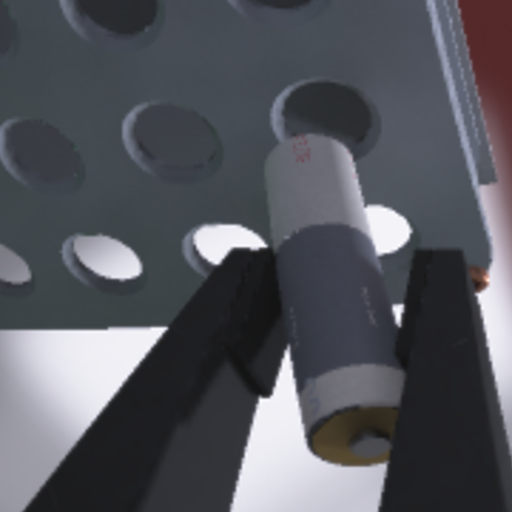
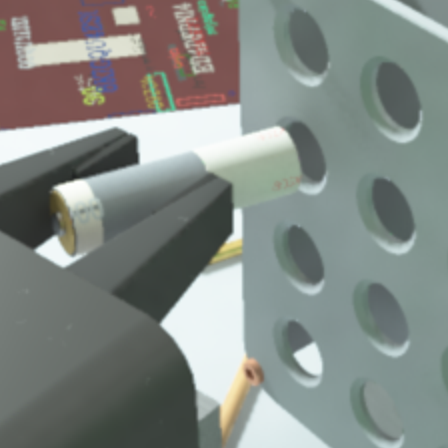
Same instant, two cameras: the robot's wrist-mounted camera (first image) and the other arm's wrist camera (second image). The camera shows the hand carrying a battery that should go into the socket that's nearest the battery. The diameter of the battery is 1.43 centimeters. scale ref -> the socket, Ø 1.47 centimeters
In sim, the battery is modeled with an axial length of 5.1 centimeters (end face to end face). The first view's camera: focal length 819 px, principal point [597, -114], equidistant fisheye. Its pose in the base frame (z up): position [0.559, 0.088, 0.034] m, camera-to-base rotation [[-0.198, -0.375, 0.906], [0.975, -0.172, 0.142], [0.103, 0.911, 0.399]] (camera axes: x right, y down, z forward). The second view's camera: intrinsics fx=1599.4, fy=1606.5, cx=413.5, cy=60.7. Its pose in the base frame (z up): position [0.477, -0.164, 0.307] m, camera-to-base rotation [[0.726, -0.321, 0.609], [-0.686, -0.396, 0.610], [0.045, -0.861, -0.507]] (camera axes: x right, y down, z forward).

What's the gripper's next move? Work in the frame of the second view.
Swing the battery's tail end 8 degrees toward the bottom of the picture and 8 degrees to the near side, pivoting on its tip. Move the battery 4.7 mm to the far side. Then guide it straight in.
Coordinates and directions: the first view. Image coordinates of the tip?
[309, 168]
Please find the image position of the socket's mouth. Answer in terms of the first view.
[325, 123]
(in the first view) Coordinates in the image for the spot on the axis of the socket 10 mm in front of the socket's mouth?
[321, 164]
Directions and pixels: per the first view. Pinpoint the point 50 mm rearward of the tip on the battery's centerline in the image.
[368, 438]
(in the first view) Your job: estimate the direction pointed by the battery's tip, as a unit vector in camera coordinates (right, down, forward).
[-0.39, -0.35, 0.85]
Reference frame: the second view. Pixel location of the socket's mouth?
[299, 155]
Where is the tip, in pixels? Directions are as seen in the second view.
[286, 159]
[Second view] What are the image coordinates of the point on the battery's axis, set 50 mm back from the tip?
[61, 223]
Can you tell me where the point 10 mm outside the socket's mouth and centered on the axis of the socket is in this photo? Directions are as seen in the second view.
[263, 172]
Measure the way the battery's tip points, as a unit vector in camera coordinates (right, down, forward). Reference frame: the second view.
[0.85, -0.22, 0.49]
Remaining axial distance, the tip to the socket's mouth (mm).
6.5 mm
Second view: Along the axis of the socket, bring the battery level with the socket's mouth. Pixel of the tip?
[309, 148]
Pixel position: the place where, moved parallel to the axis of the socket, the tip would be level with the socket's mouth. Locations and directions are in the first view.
[312, 142]
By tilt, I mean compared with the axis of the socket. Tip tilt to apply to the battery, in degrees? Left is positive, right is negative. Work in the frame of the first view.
-11°
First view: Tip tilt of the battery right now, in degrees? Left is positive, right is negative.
+11°
